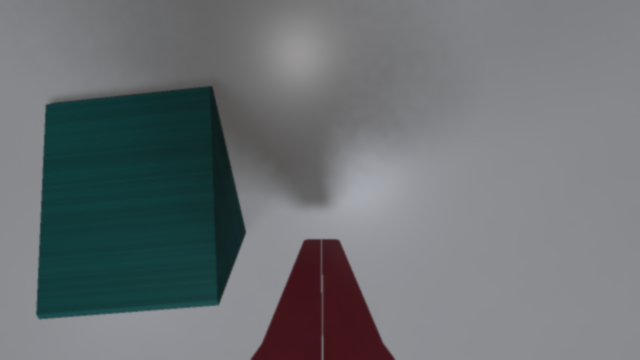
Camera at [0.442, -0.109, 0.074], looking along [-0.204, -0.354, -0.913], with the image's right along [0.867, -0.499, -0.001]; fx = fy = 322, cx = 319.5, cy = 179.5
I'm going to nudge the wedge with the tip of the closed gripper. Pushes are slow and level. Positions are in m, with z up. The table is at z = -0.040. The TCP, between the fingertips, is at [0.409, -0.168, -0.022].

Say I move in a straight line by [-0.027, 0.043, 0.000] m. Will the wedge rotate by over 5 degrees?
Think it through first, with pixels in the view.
The push goes from [321, 243] to [185, 183].
In the view, it goes mostly left.
The center of mass is at [147, 210]. Projected to the push's height, it's at [141, 216].
The push's line passes above the center of mass.
Pushing left, above the center of mass, turns it counterclockwise.
Answer: Yes.

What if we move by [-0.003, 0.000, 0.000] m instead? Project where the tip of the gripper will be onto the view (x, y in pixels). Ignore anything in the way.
[314, 247]
